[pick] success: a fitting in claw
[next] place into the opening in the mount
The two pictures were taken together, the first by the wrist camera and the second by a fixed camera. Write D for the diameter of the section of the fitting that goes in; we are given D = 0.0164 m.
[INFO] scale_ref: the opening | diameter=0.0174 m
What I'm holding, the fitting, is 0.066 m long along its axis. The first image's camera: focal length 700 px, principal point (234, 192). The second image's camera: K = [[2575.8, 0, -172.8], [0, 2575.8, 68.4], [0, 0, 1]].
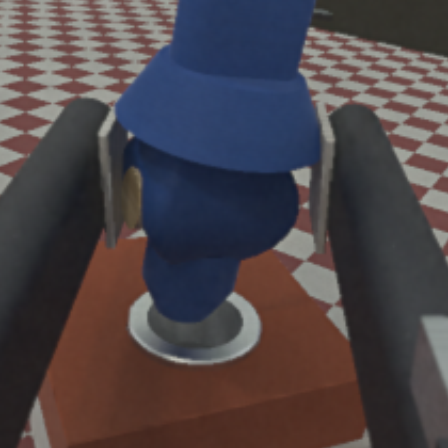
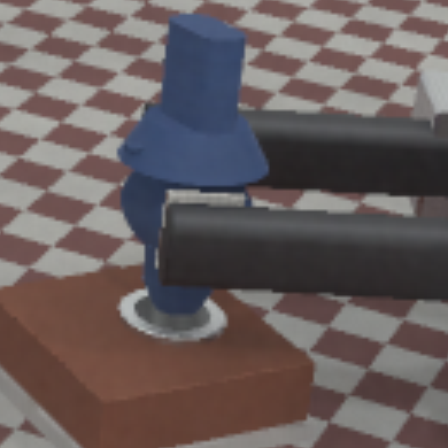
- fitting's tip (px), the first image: (182, 305)
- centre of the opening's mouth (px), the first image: (195, 318)
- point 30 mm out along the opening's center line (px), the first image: (210, 166)
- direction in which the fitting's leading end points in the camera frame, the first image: [-0.21, 0.88, 0.43]
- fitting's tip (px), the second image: (176, 306)
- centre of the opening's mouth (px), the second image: (172, 311)
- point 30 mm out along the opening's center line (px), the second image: (188, 192)
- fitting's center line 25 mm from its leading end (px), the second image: (187, 202)
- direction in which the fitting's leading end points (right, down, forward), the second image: [-0.06, 0.95, 0.30]
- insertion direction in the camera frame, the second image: [-0.07, 0.92, 0.39]
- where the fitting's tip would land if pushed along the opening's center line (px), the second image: (174, 317)
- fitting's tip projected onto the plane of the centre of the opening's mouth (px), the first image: (181, 317)

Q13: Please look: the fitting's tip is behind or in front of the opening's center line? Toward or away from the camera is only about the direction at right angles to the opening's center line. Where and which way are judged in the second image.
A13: in front

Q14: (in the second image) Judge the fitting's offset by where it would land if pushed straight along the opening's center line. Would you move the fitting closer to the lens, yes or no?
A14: No

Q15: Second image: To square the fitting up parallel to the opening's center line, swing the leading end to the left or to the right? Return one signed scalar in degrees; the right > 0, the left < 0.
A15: -1

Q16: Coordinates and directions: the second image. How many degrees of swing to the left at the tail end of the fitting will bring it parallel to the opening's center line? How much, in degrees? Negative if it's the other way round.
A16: -1

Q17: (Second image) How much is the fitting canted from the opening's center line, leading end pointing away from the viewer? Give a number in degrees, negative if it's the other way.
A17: -6

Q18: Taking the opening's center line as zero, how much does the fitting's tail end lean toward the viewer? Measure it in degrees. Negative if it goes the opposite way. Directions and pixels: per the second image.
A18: -6
